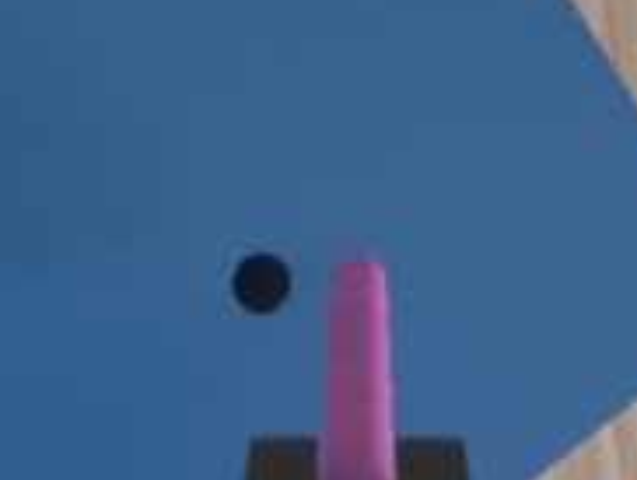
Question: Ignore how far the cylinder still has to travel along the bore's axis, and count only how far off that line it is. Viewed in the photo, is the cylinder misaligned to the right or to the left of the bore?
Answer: Right
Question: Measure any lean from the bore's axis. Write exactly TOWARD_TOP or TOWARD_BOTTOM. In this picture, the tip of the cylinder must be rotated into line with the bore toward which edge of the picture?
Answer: TOWARD_BOTTOM
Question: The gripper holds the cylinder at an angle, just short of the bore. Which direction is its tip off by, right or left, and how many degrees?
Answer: Right, 12 degrees
